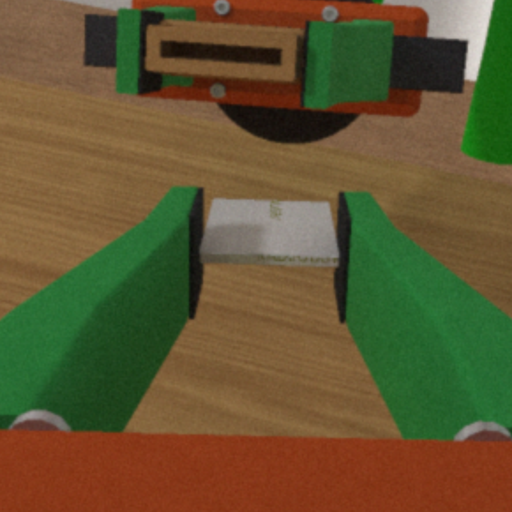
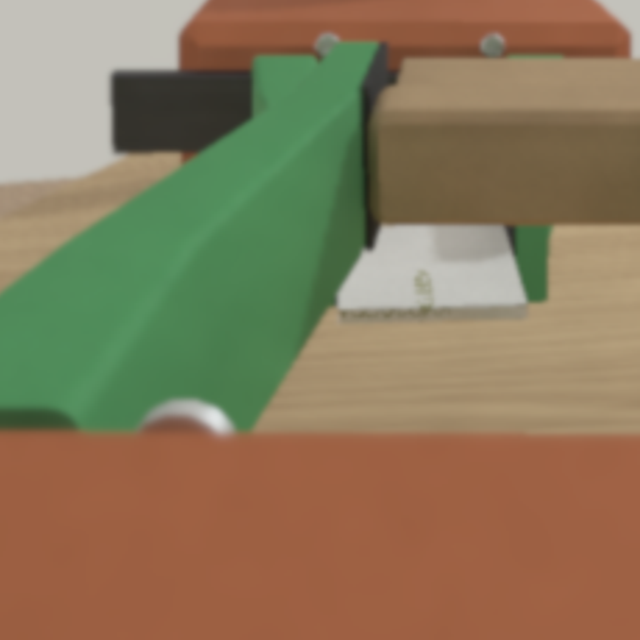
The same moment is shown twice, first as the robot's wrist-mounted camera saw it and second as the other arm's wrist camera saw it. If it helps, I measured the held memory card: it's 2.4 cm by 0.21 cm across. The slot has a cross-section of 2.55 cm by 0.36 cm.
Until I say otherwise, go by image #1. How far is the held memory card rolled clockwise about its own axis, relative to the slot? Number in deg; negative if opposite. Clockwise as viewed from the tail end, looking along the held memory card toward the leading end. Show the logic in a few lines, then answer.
Across its leading end, its midline runs from [213, 203] to [328, 206]
Matched to the slot, that would run from [213, 201] to [328, 208]
So it's rolled about 2° counterclockwise
Answer: -2
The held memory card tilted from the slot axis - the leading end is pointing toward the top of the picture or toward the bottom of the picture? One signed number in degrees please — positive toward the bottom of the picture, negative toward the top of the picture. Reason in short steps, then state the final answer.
Leading end at [271, 205]
30 mm back along its center line: [269, 256]
If it were straight, that would be at [252, 239]
The difference has a component of 16.8 px toward the bottom of the picture
At about 5.6 px/mm, that's 16.8 / 5.6 = 3.0 mm
Its tail end leans asin(3.0 / 30) = 6° that way, so its leading end points toward the top of the picture
Answer: -6
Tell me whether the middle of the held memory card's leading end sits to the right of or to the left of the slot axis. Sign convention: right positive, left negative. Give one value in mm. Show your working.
Leading end at [271, 205], slot at [220, 53]
Gap along the axis ≈ 3.8 mm
Pushed straight in, it lands at [272, 201]
Its miss has a component of 50.9 px right
Scale that way ≈ 4.71 px/mm
Offset = 50.9 / 4.71 = 10.8 mm
Answer: 10.8
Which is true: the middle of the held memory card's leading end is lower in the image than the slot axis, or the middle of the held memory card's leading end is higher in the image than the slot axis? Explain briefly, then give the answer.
Leading end at [271, 205], slot at [220, 53]
Gap along the axis ≈ 3.8 mm
Pushed straight in, it lands at [272, 201]
Its miss has a component of 148.0 px toward the bottom of the picture
Scale that way ≈ 4.74 px/mm
Offset = 148.0 / 4.74 = 31.2 mm
Answer: lower
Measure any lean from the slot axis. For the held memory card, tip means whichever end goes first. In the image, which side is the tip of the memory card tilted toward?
Left
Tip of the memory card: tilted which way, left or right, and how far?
6° to the left
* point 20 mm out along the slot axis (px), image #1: [201, 54]
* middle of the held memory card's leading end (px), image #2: [433, 314]
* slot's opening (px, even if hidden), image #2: [536, 96]
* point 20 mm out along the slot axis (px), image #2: [533, 48]
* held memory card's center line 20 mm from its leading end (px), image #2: [427, 259]
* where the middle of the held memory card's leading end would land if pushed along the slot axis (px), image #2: [431, 329]
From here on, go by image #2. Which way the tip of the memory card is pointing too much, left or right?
It points too much to the right.
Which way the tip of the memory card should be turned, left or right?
It should be turned to the left.
